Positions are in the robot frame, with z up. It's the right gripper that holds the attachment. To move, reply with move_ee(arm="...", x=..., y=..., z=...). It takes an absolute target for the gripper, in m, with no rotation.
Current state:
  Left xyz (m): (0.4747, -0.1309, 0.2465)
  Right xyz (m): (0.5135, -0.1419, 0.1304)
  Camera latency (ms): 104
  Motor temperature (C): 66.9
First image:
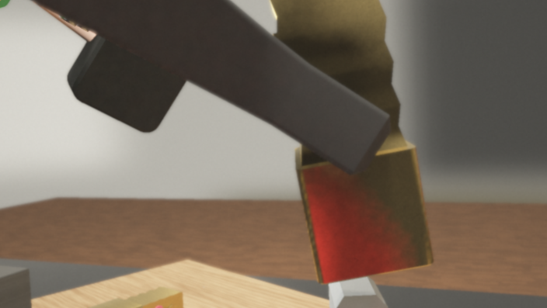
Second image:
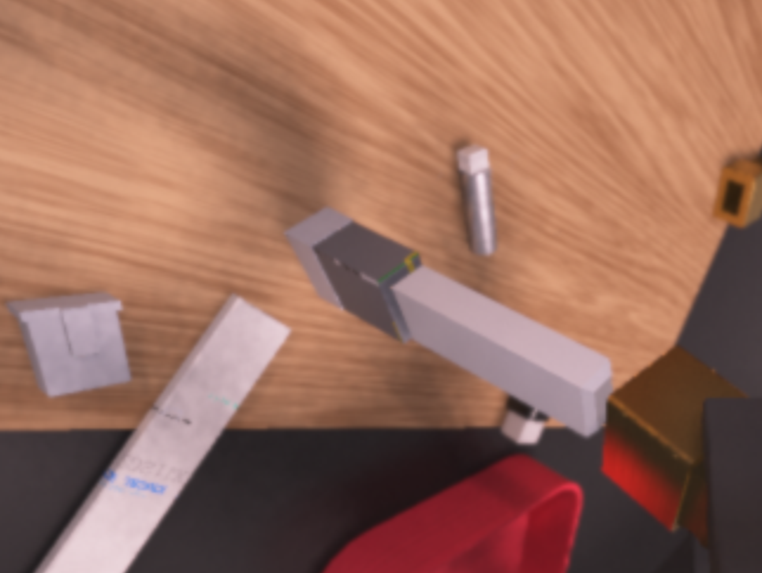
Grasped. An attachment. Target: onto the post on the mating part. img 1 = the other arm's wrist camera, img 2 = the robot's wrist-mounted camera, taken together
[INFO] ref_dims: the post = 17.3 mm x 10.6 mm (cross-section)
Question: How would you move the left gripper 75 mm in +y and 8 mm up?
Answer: move_ee(arm="left", x=0.4747, y=-0.0559, z=0.2545)
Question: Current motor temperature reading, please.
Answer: 66.9 C
